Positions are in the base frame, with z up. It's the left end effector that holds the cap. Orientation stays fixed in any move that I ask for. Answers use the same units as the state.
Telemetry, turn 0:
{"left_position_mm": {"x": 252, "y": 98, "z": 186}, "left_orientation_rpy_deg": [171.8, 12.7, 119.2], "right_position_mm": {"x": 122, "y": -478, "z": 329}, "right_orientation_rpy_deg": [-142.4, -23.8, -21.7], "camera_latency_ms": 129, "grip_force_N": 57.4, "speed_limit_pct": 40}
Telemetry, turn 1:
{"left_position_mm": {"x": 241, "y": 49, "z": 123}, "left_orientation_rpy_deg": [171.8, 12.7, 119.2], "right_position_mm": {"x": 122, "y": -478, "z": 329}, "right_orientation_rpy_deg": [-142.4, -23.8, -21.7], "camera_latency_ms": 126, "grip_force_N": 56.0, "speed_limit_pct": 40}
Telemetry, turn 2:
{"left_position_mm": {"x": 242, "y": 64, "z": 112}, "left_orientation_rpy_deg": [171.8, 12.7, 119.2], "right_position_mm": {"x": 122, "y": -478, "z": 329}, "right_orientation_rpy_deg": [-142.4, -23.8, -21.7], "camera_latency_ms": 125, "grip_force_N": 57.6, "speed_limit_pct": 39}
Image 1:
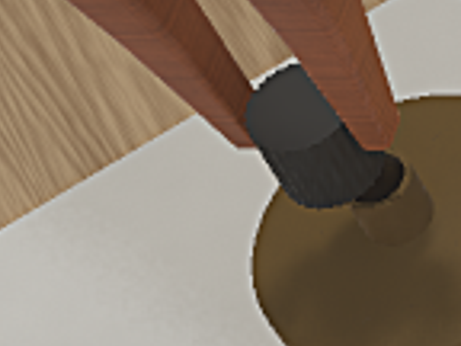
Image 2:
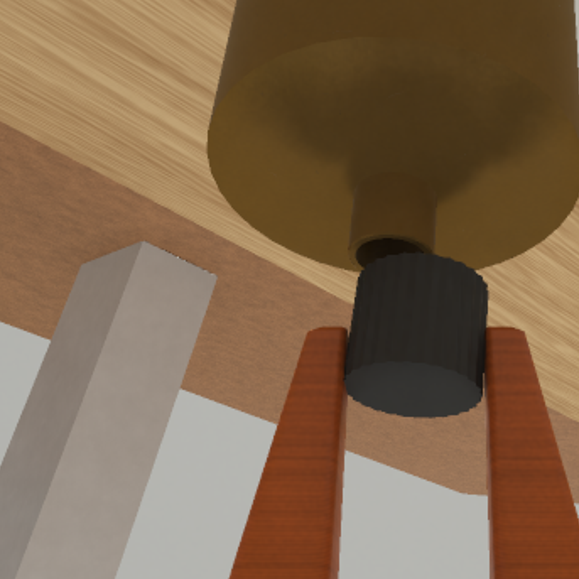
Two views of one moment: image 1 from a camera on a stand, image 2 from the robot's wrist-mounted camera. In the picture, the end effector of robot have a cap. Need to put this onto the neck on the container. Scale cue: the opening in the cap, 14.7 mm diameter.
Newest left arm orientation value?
[171.8, 12.7, 119.2]
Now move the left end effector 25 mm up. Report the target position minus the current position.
{"x": 0, "y": 0, "z": 25}
